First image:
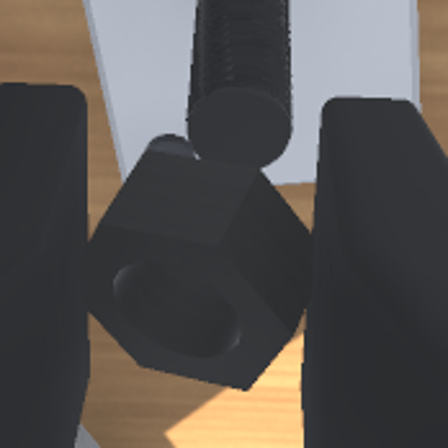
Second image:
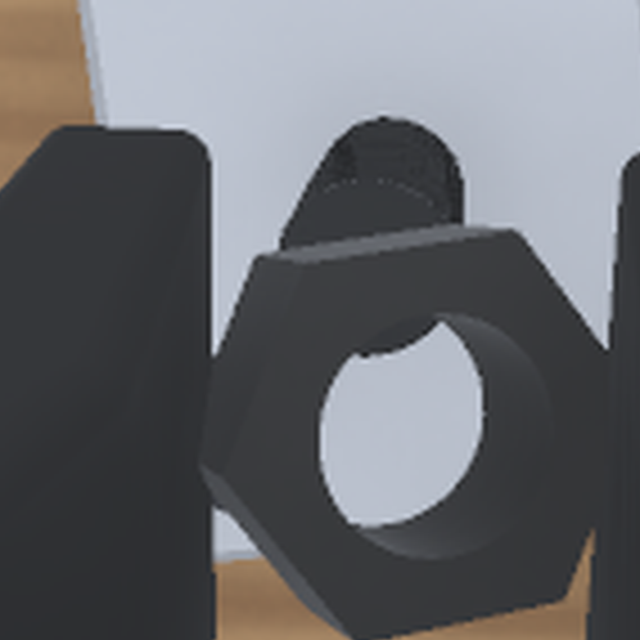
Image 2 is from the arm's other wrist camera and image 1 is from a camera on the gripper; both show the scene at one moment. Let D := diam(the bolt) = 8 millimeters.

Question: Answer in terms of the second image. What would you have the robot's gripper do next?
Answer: Tilt the held nut's rear end 20° left and 7° down in the image, pivoting on its leading end. Shift the held nut 1.0 mm left and 2.6 mm up in the image. Then slide it straight on.
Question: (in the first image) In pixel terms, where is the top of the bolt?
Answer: [239, 132]
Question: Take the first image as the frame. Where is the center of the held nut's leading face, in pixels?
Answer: [218, 231]
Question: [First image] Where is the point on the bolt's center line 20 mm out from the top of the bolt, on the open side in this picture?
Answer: [232, 324]
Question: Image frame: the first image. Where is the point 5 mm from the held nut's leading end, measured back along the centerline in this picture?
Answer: [187, 289]
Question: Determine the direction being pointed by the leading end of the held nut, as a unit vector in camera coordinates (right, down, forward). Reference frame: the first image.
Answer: [0.37, -0.67, 0.65]
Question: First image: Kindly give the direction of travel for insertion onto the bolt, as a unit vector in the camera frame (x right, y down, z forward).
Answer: [0.03, -0.62, 0.79]
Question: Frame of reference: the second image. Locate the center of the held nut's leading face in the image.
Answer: [376, 413]
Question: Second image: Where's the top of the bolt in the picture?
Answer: [367, 269]
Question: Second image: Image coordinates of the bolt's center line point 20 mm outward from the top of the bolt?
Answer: [338, 377]
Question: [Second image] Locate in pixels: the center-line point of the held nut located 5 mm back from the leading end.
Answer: [421, 430]
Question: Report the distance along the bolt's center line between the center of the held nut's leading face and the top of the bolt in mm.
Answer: 14.5 mm
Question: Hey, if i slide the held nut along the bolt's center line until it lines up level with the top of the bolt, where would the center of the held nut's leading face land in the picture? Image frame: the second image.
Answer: [391, 329]
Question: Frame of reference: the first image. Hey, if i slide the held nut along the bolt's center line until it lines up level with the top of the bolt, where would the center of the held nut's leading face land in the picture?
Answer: [225, 102]
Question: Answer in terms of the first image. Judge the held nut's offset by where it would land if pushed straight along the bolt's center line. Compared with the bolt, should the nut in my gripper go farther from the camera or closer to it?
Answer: It should go farther from the camera.
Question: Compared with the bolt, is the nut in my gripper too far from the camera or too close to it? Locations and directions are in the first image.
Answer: It's too close to the camera.
